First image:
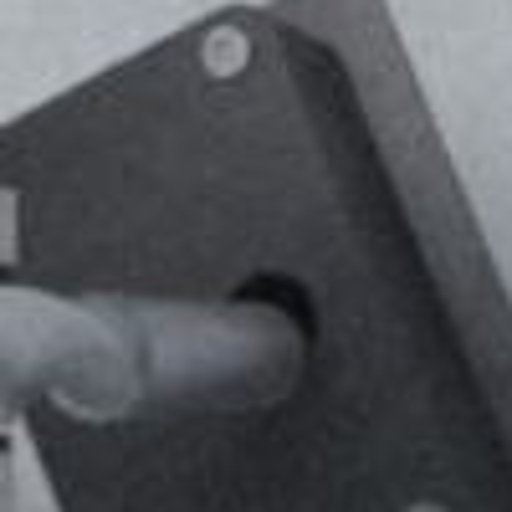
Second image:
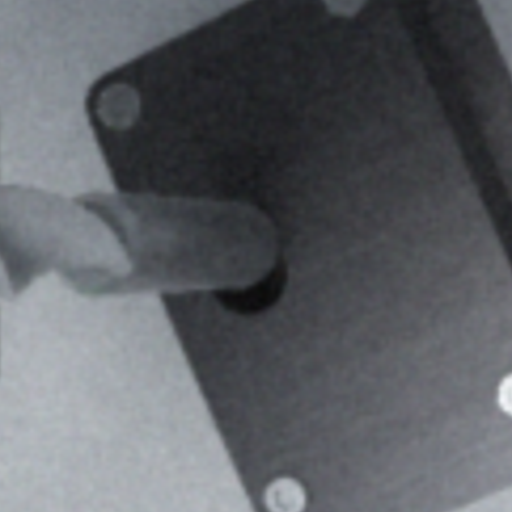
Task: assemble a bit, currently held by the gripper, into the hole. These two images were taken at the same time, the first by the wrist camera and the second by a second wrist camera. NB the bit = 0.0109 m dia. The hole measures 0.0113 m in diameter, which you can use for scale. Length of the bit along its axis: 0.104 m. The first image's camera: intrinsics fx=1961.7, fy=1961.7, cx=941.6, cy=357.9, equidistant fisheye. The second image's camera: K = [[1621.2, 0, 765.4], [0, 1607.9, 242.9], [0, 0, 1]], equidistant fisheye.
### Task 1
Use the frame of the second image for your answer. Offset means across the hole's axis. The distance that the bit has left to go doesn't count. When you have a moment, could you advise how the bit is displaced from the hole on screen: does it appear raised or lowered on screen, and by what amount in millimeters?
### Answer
Raised, 4 mm

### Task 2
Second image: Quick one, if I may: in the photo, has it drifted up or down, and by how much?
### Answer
Up, 4 mm
